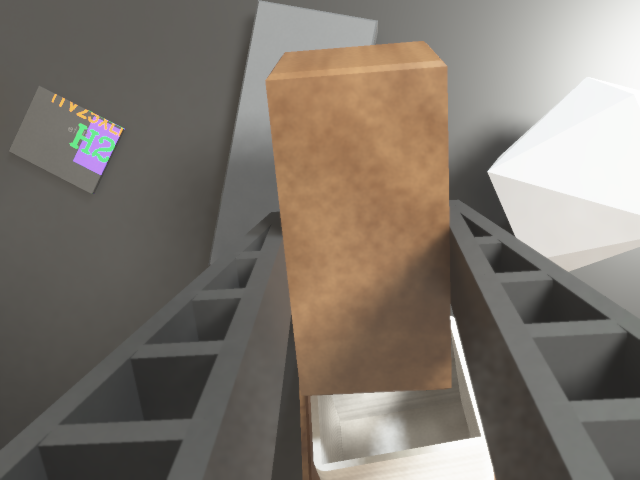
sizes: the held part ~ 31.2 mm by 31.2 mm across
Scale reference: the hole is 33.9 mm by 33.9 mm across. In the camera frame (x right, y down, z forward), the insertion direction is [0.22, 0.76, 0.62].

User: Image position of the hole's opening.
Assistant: [390, 386]
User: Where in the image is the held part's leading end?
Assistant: [373, 354]
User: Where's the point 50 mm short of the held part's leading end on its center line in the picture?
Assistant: [359, 141]
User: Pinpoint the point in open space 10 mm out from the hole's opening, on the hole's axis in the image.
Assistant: [383, 358]
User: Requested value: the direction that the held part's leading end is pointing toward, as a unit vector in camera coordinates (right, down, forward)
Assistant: [0.08, 0.92, 0.38]
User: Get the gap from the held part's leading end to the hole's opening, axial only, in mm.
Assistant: 6.3 mm
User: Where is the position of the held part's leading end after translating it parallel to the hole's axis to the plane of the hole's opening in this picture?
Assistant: [377, 372]
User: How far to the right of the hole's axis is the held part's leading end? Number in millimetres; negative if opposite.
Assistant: -1.9
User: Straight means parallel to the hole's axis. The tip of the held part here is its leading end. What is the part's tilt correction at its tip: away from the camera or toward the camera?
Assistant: The tip needs 16° away from the camera.
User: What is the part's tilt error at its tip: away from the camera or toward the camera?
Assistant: The tip is off by 16° toward the camera.
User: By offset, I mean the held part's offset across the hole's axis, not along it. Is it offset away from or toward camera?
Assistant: Away
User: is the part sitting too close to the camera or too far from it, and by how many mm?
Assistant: too far from the camera, 4.9 mm
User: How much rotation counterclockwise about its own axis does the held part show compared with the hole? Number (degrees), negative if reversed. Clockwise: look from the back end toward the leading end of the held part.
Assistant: -3
